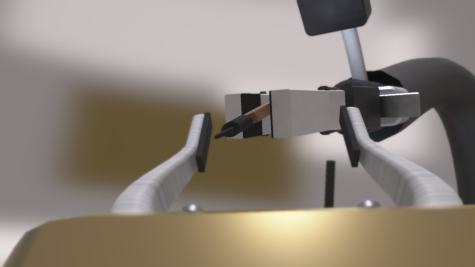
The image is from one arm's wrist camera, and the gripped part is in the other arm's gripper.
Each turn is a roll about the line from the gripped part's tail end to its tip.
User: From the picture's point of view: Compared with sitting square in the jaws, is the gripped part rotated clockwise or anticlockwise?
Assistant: anticlockwise
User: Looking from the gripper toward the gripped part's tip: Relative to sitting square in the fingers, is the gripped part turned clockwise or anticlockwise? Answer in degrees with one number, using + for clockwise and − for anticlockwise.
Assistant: +17
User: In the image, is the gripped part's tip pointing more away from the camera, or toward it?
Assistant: toward
